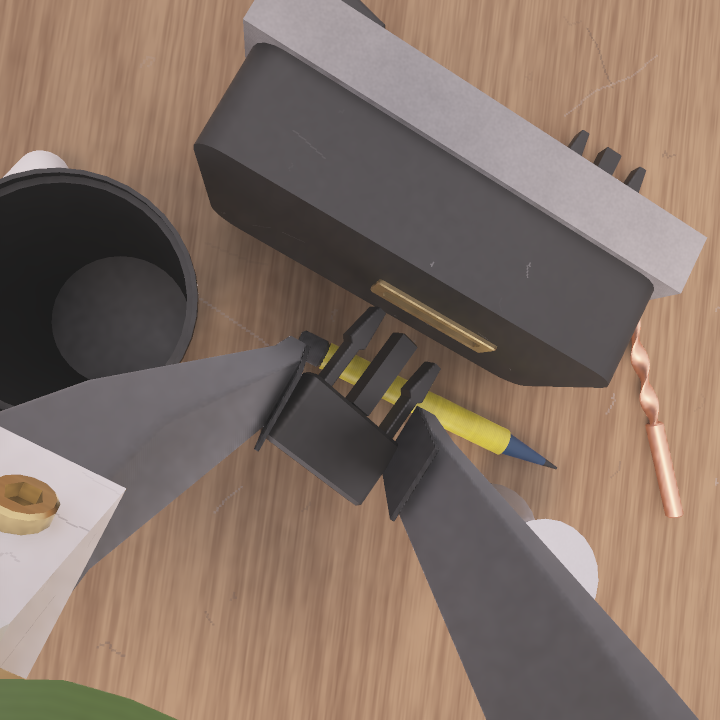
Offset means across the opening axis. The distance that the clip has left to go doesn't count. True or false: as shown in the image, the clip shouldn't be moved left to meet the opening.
True

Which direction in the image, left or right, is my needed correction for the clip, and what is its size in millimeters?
Right, 4 mm

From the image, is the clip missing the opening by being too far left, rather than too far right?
Yes

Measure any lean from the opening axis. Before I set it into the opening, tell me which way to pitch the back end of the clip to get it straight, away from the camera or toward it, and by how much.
Away from the camera by 7°

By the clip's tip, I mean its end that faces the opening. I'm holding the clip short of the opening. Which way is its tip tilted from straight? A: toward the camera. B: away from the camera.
B

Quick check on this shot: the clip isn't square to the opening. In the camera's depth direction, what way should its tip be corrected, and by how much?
Toward the camera, 7°

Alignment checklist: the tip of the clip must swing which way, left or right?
left
